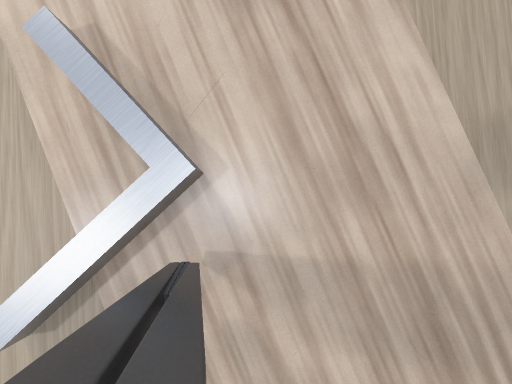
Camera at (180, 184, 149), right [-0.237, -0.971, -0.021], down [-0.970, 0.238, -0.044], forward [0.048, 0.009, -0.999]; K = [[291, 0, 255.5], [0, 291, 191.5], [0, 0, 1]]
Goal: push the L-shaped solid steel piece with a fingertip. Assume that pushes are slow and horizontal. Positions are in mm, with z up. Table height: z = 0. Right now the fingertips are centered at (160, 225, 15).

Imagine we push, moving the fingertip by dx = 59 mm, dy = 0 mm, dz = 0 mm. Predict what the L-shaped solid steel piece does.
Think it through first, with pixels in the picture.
The push goes from (186, 267) to (157, 144).
In the picture, it goes mostly up.
The center of mass is at (101, 179). Projected to the push's height, it's at (95, 178).
The push's line passes right of the center of mass.
Pushing up, right of the center of mass, turns it counterclockwise.
Answer: It slides, and turns counterclockwise by about 15° (seen from above).

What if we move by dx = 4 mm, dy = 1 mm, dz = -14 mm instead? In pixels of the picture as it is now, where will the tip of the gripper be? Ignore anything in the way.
(189, 254)

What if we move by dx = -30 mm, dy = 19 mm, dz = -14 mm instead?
(170, 329)

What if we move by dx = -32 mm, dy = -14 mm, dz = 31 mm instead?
(222, 369)
